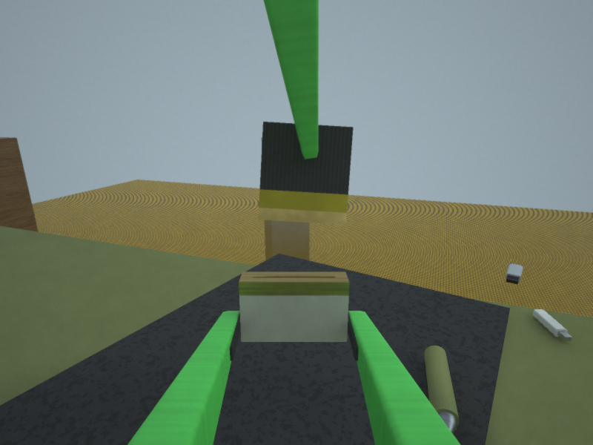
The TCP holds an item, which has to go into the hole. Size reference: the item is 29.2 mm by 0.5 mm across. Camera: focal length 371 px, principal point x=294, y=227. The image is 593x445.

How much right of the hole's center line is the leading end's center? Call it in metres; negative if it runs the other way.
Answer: 0.0028

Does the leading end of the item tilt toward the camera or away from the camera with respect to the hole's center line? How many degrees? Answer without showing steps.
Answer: Toward, 9°

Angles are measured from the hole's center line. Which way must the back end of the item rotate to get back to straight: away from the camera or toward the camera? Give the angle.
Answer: Toward the camera, 9°

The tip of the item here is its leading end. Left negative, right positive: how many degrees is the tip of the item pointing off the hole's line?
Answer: -3°

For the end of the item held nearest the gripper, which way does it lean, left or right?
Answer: right

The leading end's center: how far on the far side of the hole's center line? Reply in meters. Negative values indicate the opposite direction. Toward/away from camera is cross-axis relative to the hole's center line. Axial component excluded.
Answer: -0.0062
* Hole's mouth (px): x=294, y=276
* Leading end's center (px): x=302, y=222
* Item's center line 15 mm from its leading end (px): x=304, y=176
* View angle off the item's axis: 85°
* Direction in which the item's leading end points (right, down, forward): [-0.06, 0.99, 0.10]
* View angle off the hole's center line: 68°
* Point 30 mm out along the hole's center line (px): x=294, y=195
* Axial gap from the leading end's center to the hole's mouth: 0.0220 m
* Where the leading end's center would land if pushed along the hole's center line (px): x=301, y=283
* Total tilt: 9°
